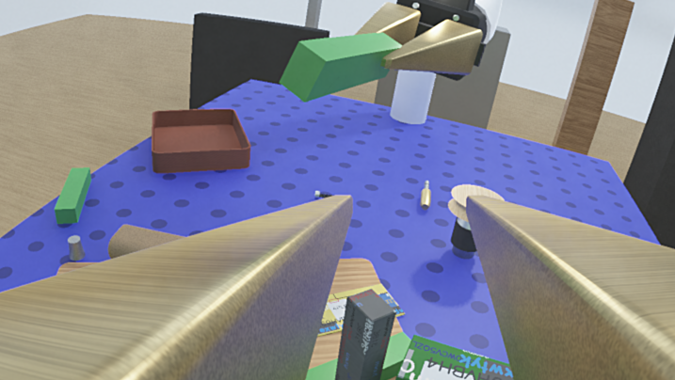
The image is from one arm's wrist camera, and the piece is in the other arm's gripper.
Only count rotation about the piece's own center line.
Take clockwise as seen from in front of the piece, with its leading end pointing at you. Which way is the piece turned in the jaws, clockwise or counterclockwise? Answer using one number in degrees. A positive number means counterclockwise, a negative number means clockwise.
-16.6
